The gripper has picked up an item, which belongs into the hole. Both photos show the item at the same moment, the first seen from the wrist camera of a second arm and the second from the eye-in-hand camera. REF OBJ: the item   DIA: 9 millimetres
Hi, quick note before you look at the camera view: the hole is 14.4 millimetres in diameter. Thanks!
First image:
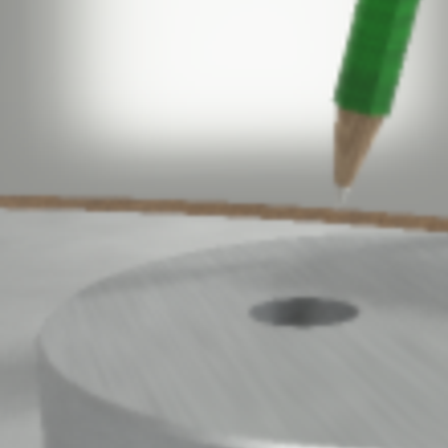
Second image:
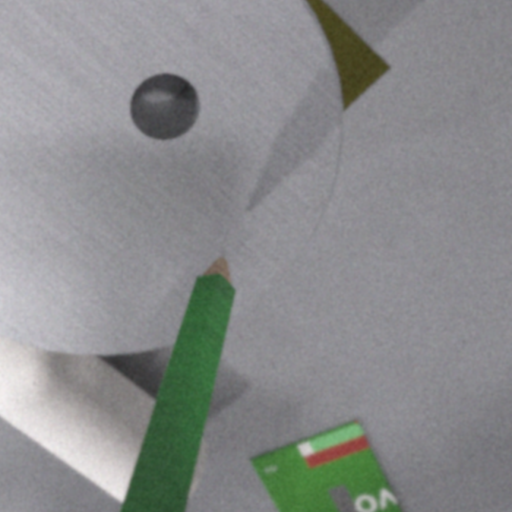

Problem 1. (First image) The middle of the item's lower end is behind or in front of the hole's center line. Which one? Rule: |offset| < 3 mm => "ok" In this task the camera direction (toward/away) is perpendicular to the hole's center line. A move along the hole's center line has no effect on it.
behind
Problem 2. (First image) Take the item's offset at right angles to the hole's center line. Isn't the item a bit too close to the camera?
No
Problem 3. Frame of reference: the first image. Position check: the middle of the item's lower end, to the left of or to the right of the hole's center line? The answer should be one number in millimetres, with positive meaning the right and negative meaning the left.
4.4
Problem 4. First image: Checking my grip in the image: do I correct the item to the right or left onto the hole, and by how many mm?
Left, 4.4 mm
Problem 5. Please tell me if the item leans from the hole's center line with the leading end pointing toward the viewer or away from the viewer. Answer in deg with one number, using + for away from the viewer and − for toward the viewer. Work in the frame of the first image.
8.2
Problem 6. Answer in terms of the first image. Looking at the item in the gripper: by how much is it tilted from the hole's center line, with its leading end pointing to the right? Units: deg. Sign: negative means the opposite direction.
-11.8
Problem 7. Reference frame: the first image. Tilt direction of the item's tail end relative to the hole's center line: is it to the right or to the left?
right
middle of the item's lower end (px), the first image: (336, 209)
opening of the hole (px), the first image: (303, 311)
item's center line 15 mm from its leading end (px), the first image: (358, 116)
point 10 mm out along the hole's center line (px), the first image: (303, 235)
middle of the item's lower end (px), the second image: (223, 254)
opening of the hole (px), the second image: (164, 107)
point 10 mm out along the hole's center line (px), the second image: (168, 123)
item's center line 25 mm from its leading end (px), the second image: (206, 315)
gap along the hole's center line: 7.6 mm
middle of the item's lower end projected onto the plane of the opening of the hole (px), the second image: (219, 237)
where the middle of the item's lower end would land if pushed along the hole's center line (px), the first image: (335, 257)
